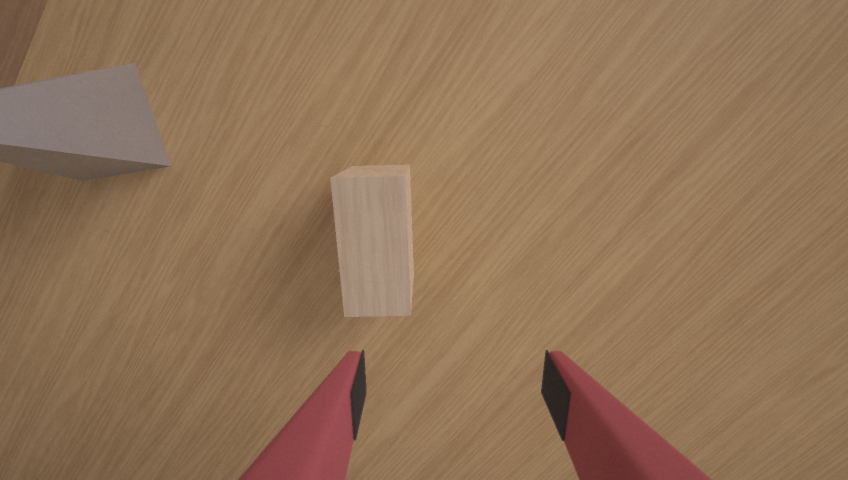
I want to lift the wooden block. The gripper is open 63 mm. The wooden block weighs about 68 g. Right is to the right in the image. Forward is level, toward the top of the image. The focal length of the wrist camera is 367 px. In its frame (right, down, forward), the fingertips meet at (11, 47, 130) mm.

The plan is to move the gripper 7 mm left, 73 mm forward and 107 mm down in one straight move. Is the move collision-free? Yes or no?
No

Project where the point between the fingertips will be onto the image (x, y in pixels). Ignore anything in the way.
(431, 145)

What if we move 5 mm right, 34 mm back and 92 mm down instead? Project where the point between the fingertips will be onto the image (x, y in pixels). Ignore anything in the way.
(450, 323)

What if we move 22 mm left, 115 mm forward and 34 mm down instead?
(391, 32)

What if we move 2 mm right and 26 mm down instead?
(455, 331)
